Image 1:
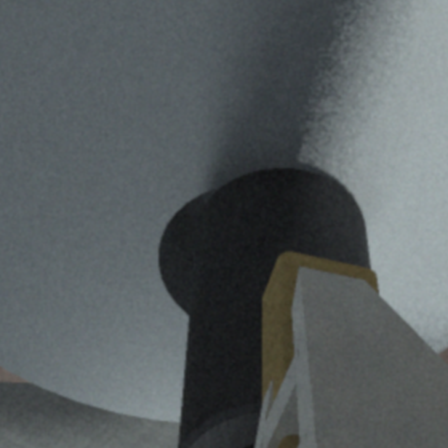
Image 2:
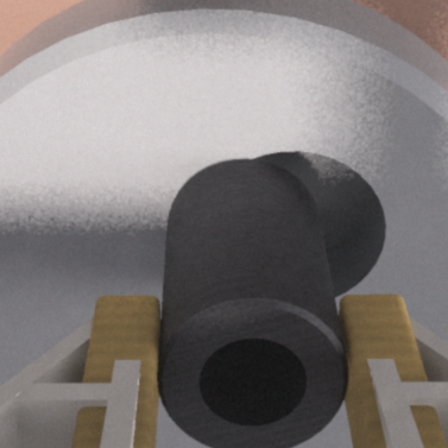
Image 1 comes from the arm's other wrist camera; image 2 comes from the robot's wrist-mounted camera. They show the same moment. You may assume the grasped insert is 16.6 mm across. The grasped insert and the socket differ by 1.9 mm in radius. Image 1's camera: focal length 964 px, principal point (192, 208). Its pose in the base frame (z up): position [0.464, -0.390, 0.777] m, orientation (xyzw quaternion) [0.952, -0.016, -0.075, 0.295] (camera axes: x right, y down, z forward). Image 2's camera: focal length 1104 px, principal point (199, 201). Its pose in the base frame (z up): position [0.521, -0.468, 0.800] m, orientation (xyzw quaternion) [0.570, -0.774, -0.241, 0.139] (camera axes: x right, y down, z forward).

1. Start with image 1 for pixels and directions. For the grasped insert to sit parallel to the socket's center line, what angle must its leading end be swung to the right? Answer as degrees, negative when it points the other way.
4.4
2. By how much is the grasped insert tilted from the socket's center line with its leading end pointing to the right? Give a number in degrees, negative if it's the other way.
-4.4
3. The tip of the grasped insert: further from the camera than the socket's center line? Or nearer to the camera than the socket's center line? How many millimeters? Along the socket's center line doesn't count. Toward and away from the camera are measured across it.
Nearer, 5.0 mm
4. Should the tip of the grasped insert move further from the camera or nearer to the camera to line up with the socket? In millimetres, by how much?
Further, 5.0 mm
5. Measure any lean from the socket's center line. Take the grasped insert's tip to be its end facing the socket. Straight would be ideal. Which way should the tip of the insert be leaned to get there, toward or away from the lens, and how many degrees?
Away from the lens, 4.0°
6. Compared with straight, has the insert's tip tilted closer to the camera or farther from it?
Closer to the camera.
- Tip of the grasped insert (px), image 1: (280, 235)
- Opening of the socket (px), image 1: (256, 266)
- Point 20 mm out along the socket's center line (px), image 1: (238, 411)
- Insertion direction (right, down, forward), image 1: [0.13, -0.56, 0.82]
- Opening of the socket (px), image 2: (291, 232)
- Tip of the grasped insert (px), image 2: (243, 228)
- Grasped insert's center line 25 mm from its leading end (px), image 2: (251, 362)
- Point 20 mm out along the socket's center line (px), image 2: (294, 349)
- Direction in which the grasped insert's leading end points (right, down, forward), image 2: [0.01, -0.45, 0.89]
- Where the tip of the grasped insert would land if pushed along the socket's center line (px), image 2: (243, 223)
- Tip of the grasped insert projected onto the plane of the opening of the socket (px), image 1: (281, 229)
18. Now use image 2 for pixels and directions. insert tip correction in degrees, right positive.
3.2
